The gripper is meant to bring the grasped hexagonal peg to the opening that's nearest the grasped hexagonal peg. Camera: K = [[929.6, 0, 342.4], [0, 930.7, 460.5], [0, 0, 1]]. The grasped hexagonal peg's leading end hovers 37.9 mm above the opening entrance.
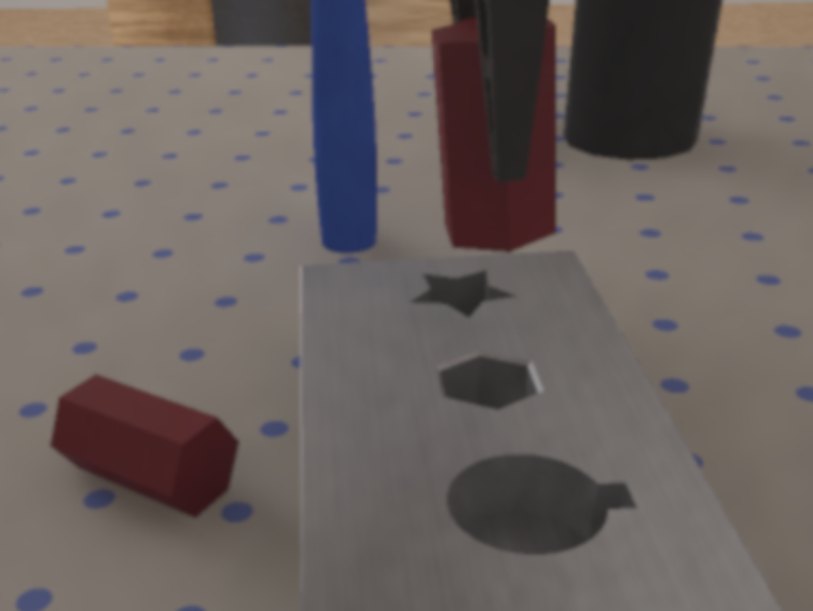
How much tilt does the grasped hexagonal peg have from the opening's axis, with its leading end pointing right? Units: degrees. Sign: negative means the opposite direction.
5.2

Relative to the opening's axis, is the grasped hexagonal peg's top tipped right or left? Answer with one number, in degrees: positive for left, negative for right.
5.2

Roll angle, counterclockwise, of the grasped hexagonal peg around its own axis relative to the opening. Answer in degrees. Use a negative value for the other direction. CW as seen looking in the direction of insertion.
0.0

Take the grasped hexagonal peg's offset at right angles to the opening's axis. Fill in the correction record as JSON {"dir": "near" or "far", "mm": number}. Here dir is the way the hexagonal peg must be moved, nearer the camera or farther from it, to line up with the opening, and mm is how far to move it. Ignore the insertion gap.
{"dir": "far", "mm": 2}

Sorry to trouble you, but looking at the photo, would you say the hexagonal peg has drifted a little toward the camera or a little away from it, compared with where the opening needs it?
toward

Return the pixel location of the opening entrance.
(488, 378)

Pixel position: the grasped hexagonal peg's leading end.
(499, 229)

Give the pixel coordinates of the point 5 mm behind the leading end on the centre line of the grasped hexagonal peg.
(498, 206)

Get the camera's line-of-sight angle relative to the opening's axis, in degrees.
58.5

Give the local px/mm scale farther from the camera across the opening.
2.2

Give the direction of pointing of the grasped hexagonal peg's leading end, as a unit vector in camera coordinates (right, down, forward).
[0.13, 0.81, 0.57]

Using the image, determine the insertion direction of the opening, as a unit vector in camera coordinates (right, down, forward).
[0.04, 0.80, 0.59]

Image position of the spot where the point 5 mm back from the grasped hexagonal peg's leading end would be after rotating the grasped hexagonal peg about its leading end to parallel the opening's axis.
(500, 206)

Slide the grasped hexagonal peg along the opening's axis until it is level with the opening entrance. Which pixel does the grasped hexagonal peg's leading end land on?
(490, 384)
